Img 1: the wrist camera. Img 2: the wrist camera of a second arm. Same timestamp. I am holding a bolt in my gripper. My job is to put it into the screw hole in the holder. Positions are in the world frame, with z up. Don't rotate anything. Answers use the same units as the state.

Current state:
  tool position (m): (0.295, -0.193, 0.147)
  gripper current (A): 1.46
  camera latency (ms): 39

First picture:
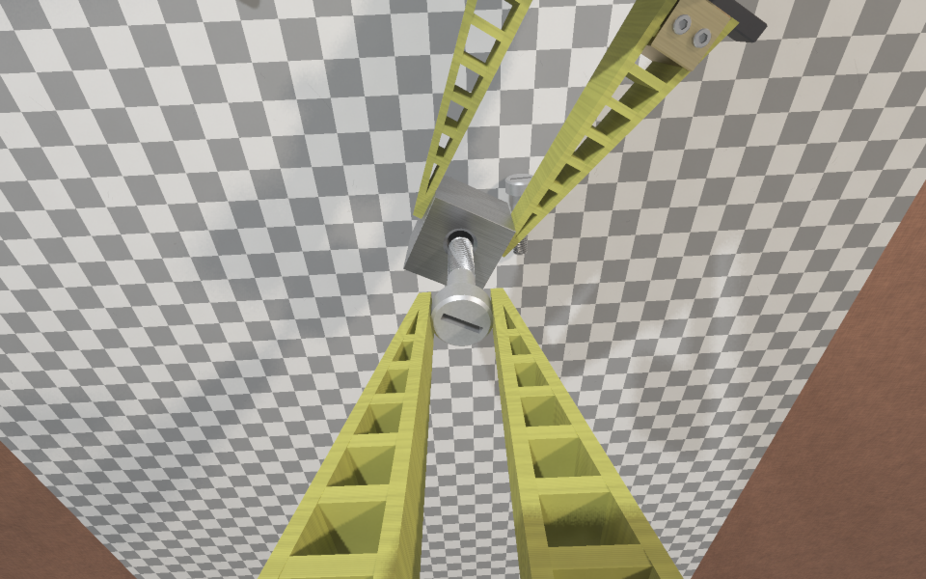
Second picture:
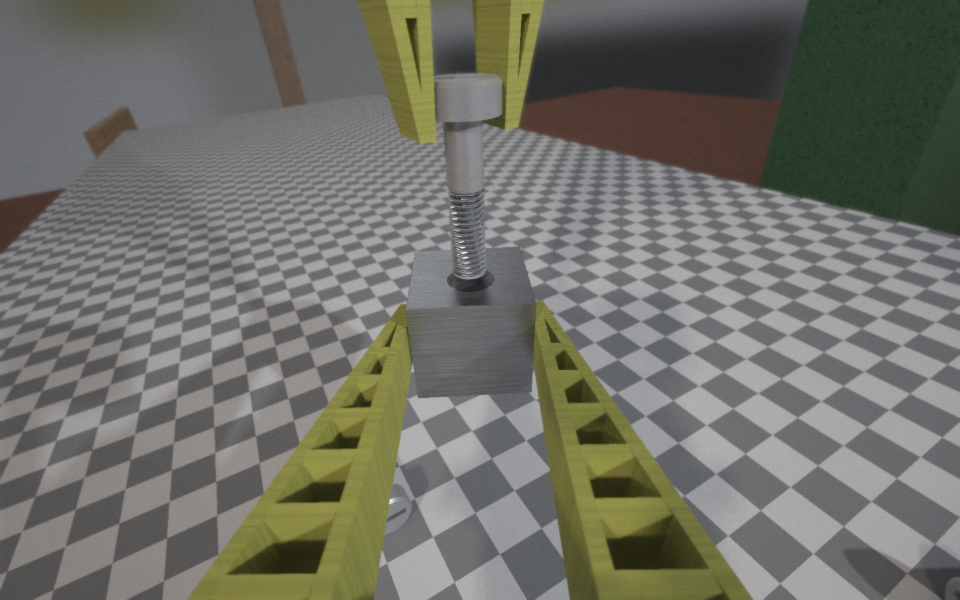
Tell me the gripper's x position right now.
0.295 m
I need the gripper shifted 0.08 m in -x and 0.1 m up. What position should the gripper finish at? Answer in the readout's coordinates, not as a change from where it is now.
(0.215, -0.193, 0.247)
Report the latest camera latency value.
39 ms
